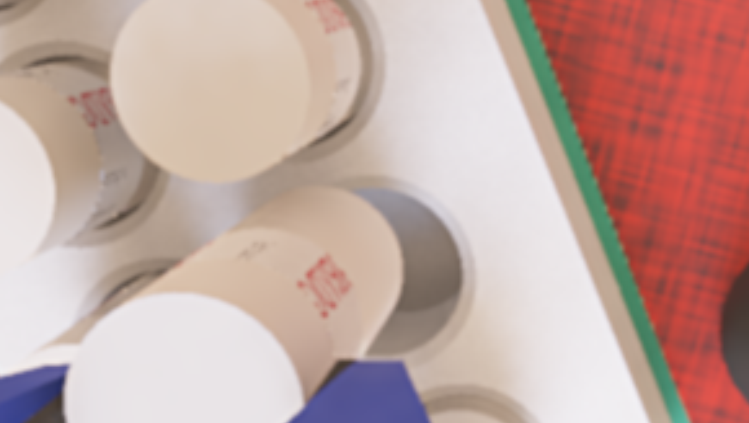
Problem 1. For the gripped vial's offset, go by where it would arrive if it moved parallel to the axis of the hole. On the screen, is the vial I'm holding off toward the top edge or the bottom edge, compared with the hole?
top
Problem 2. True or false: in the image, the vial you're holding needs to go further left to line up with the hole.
False
